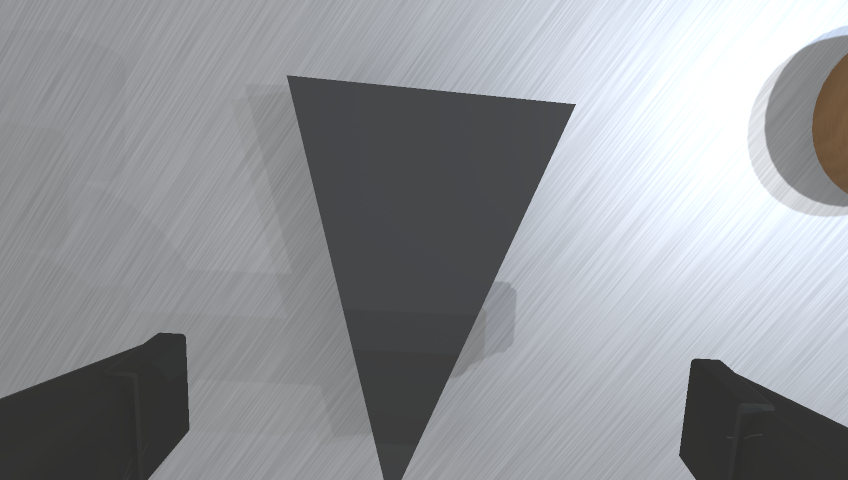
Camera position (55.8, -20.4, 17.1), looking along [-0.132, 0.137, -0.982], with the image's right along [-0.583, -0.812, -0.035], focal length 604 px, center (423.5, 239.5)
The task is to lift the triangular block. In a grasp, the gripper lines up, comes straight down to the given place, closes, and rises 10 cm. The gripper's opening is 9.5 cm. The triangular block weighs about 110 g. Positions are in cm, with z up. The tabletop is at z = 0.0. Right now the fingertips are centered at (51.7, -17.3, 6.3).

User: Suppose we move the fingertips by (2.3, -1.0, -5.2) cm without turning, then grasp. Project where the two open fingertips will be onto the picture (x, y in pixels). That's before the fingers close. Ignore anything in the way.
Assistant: (244, 217) and (597, 232)

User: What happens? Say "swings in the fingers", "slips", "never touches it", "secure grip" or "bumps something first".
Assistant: secure grip
